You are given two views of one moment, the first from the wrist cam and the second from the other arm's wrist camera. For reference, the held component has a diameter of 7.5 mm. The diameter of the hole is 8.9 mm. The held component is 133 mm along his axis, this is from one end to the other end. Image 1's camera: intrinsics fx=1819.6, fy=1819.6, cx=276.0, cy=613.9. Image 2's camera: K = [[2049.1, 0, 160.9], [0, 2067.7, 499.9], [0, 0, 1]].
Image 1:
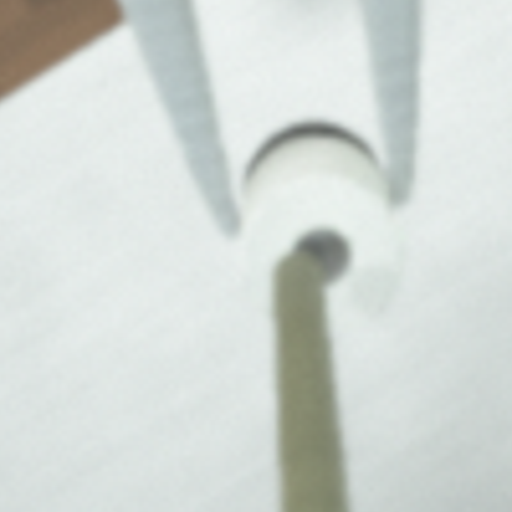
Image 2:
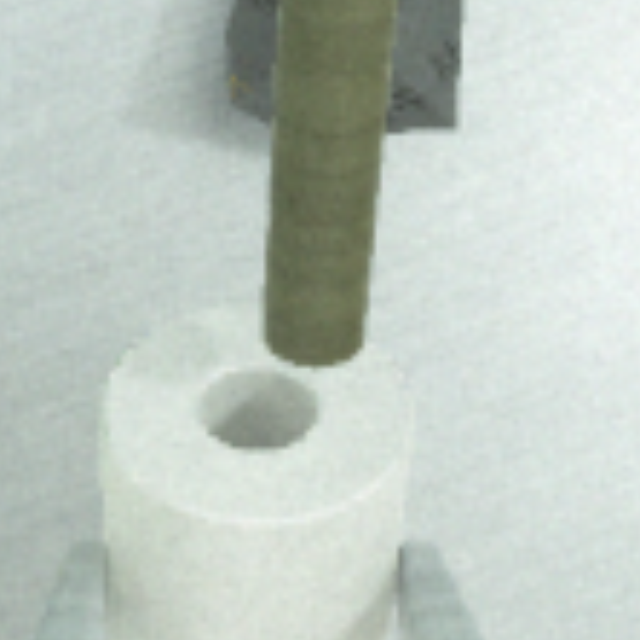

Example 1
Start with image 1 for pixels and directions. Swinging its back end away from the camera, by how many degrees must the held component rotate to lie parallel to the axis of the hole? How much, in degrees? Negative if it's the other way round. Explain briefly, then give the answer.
If it were straight, the held component would be seen about 16° from end-on
It's seen about 18° from end-on
Its back end leans 18 - 16 = 2° away from the camera, so its tip points toward the camera
=> -2
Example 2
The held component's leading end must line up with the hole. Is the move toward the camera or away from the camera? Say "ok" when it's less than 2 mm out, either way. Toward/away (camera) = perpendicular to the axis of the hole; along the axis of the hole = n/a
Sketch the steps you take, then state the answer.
Image 1: tip at [297, 276], hole at [322, 258]
Image 2: tip at [313, 334], hole at [256, 405]
Let g be the gap along the axis, d the offset away from image 1's camera, and s the offset to the right in image 1
s ≈ -3.8 mm
In image 1 it looks 2.0 mm out along the axis: 0.26 g + 0.96 d + 0.03 s = 2.0
In image 2 it looks 5.3 mm out along the axis: 0.72 g + 0.69 d + 0.01 s = 5.3
Solving: g = 7.2 mm, d = 0.3 mm
=> ok
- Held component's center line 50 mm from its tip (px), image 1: [307, 412]
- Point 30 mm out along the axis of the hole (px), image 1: [330, 319]
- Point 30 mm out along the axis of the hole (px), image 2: [272, 67]
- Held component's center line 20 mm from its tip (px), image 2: [331, 96]
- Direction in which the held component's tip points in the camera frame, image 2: [-0.01, 0.72, 0.70]
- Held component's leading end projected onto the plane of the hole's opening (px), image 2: [308, 406]
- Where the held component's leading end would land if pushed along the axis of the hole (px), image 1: [296, 263]
